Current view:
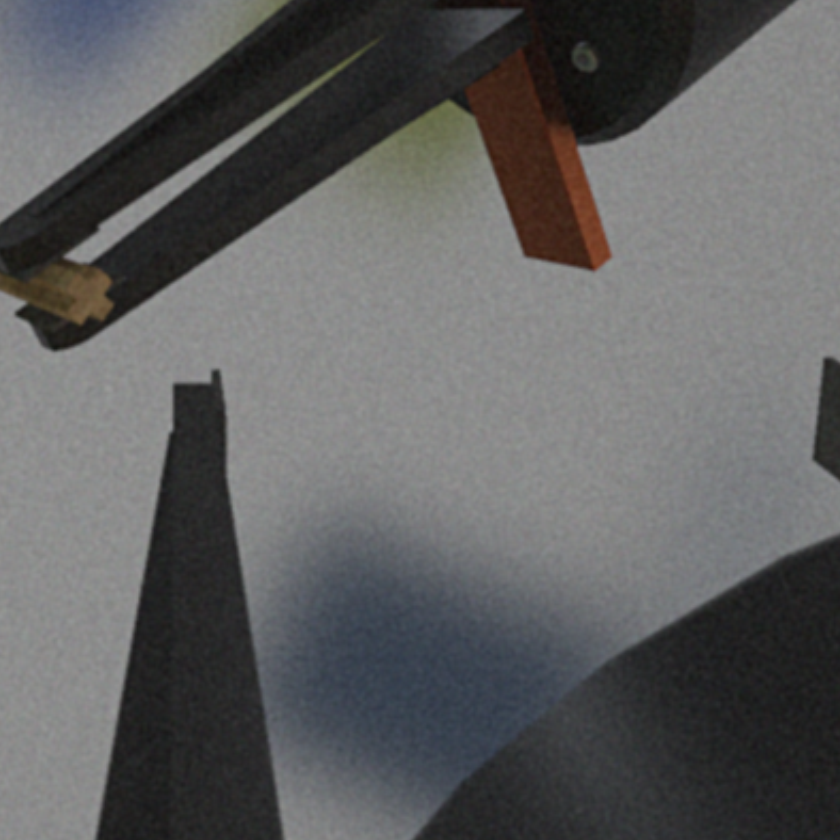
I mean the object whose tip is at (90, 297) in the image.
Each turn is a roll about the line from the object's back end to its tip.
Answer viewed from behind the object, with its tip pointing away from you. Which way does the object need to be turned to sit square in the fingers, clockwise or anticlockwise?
anticlockwise

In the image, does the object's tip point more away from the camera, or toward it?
toward

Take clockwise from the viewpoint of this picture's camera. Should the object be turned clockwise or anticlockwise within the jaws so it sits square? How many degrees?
clockwise, 19.6°

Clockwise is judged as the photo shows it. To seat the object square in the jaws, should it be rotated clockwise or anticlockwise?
clockwise
